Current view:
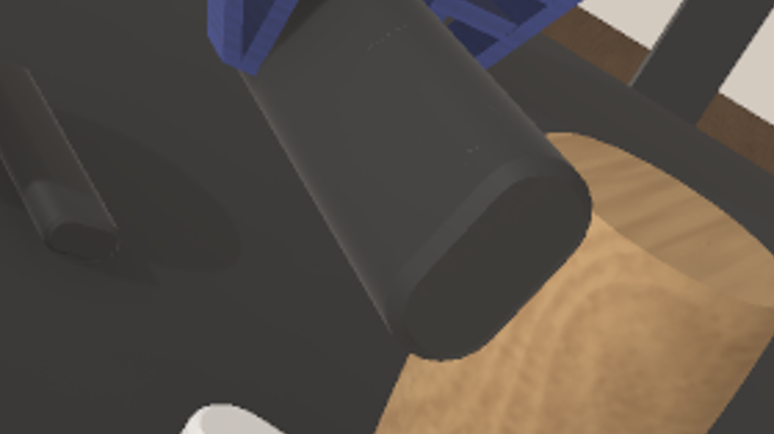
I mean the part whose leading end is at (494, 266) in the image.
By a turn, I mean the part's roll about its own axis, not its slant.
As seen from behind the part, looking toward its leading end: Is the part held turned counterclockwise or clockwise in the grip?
counterclockwise
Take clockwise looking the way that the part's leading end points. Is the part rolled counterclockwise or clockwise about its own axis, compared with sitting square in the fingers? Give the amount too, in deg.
counterclockwise, 15°
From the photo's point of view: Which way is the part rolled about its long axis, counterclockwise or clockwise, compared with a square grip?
clockwise
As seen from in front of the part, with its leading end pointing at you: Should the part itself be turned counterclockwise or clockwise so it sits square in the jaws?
counterclockwise
